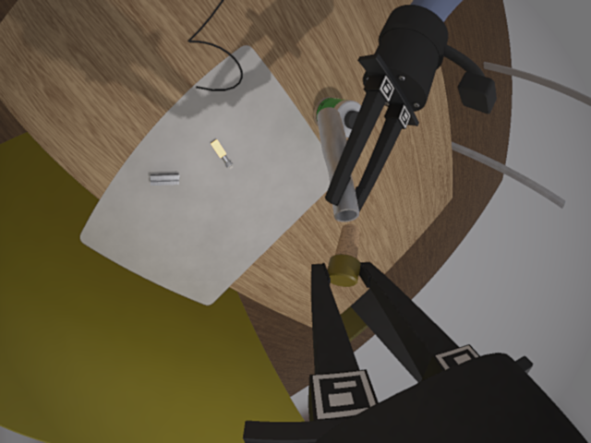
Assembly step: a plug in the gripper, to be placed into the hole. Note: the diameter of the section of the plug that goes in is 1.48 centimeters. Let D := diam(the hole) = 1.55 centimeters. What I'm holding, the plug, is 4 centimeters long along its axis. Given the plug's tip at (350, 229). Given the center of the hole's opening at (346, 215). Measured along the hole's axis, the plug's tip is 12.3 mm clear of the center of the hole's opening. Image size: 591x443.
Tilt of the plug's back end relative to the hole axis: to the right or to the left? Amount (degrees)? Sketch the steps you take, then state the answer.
Tip at (350, 229)
30 mm back along its center line: (343, 267)
If it were straight, that would be at (356, 269)
The difference has a component of 11.8 px to the left
At about 1.53 px/mm, that's 11.8 / 1.53 = 7.7 mm
Its back end leans asin(7.7 / 30) = 15° that way, so its tip points to the right
=> Left, 15°
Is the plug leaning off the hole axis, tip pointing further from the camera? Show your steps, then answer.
If it were straight, the plug would be seen about 64° from end-on
It's seen about 56° from end-on
Its back end leans 64 - 56 = 8° nearer to the camera, so its tip points further from the camera
=> Yes
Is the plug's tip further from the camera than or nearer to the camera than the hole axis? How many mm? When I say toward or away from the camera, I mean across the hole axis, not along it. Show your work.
Tip at (350, 229), hole at (346, 215)
Gap along the axis ≈ 12.3 mm
Pushed straight in, it lands at (348, 214)
Its miss has a component of 1.0 px nearer to the camera
Scale that way ≈ 0.68 px/mm
Offset = 1.0 / 0.68 = 1.5 mm
=> Nearer, 1.5 mm
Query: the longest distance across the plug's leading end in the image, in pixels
18 px
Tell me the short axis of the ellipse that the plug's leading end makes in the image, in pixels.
10 px
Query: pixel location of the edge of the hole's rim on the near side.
(345, 210)
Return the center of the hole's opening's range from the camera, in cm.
17.4 cm
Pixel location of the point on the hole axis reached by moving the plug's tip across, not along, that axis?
(348, 230)
